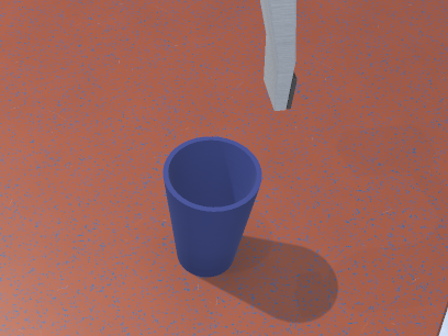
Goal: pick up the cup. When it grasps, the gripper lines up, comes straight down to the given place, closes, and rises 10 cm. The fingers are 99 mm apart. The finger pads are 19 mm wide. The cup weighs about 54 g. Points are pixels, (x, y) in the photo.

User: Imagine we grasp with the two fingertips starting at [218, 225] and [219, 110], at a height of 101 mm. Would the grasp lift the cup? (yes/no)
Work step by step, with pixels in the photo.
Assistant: Way in: clear.
Between the pads: nothing. They close 6 mm short of it.
Answer: no
